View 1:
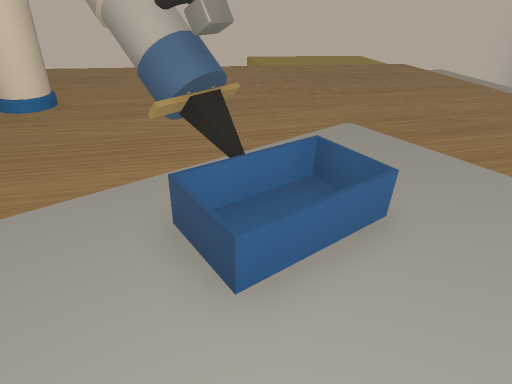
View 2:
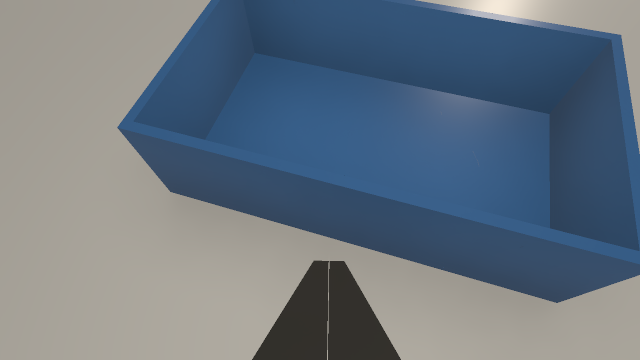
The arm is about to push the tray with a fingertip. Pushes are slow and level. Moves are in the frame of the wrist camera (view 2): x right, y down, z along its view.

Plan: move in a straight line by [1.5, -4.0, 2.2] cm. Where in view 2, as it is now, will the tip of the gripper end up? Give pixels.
[365, 154]

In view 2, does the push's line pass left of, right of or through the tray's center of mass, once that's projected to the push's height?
Through it

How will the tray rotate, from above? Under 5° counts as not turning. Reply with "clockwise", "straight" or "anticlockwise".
straight
